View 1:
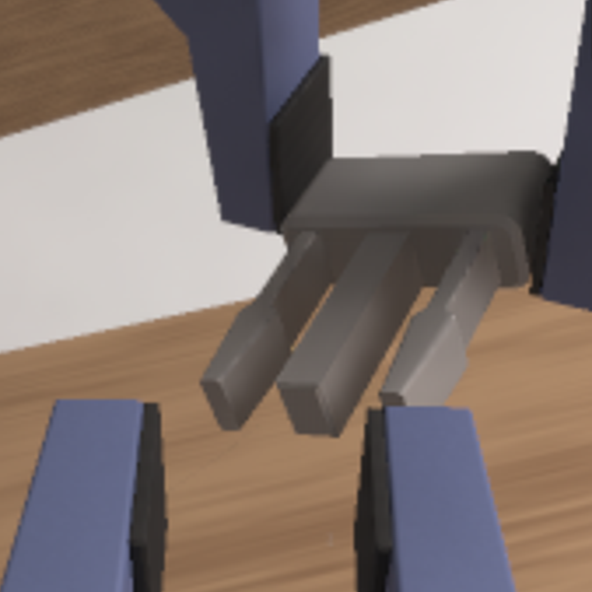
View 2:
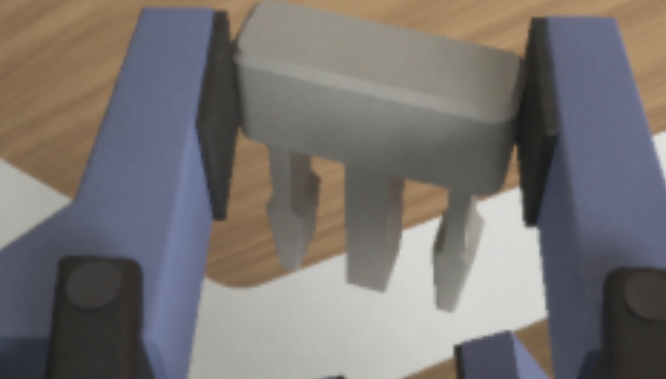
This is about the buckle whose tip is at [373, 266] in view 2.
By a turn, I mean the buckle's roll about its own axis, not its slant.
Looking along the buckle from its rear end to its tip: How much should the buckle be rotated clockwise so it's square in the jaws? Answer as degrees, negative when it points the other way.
-16
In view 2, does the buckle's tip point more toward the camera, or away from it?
away
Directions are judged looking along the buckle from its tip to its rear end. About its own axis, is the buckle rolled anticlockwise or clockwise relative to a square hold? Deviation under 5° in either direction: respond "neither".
anticlockwise
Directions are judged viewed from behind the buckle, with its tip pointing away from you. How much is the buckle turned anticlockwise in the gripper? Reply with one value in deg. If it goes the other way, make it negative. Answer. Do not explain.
-16
